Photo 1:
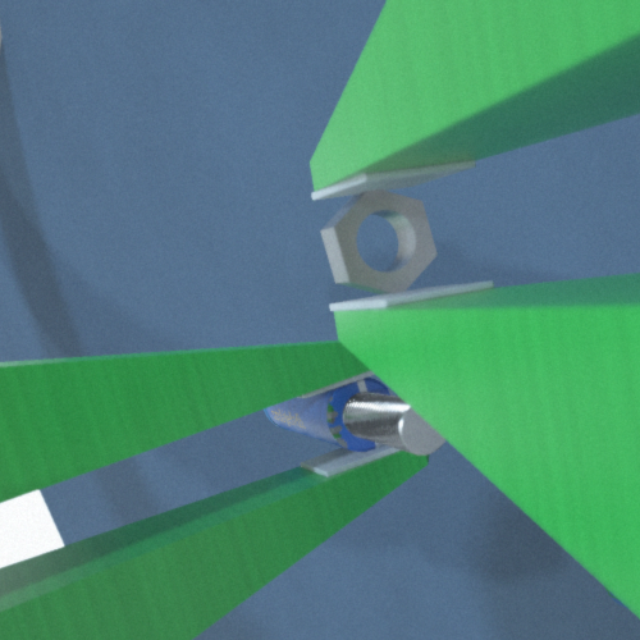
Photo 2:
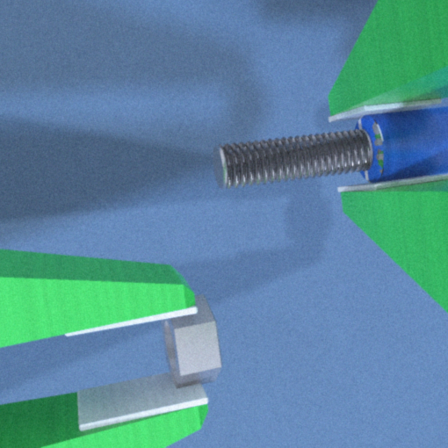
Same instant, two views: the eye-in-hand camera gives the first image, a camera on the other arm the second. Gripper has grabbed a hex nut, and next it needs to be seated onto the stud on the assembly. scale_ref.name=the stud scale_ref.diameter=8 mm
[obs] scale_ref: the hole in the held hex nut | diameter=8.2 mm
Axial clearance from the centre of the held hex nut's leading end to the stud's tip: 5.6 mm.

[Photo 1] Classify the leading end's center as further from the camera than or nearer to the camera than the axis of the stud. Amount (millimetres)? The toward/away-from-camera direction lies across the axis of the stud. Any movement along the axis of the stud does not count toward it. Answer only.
11 mm nearer
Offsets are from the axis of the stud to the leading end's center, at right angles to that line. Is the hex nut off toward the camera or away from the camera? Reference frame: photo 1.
toward the camera
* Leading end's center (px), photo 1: (370, 244)
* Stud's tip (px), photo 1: (424, 428)
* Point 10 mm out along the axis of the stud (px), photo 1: (451, 434)
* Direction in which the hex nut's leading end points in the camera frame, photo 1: [-0.29, -0.03, 0.96]
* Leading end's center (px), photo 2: (211, 337)
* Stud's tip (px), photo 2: (218, 167)
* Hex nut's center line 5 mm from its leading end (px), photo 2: (181, 343)
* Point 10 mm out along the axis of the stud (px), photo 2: (158, 174)
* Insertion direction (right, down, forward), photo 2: [0.91, -0.14, 0.38]
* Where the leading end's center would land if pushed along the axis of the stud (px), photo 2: (243, 330)
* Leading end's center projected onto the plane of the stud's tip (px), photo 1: (357, 247)
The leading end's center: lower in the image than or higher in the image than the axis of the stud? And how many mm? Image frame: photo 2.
28 mm lower
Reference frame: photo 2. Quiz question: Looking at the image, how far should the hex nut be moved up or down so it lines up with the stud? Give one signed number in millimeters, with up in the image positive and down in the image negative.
+28 mm
